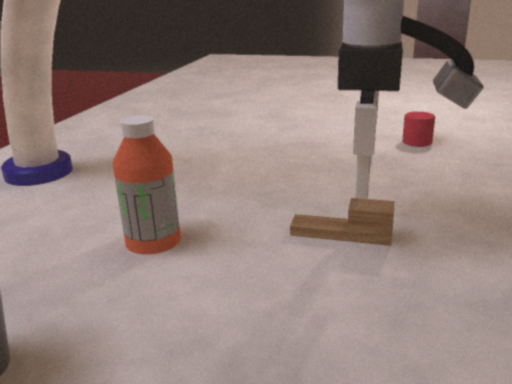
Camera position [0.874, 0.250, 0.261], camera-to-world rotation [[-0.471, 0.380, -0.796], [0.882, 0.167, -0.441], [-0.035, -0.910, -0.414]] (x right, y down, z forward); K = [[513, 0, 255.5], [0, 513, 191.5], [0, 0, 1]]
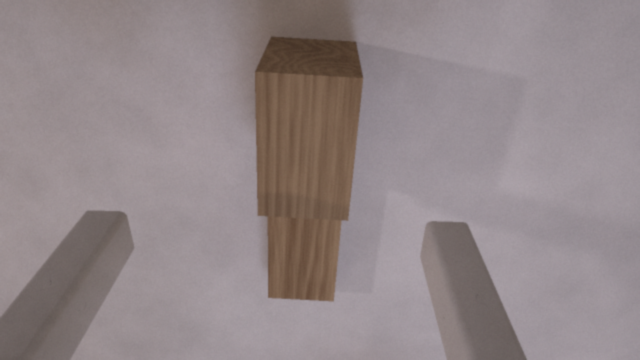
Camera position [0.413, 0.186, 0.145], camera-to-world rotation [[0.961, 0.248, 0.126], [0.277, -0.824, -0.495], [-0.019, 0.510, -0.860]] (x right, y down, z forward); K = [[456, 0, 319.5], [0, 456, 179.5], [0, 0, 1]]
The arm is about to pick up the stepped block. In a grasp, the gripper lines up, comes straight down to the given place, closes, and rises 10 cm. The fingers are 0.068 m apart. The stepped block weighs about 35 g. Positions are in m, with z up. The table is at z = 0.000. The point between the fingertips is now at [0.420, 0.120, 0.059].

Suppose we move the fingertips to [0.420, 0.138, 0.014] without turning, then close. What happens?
It's held firmly, and lifts cleanly.
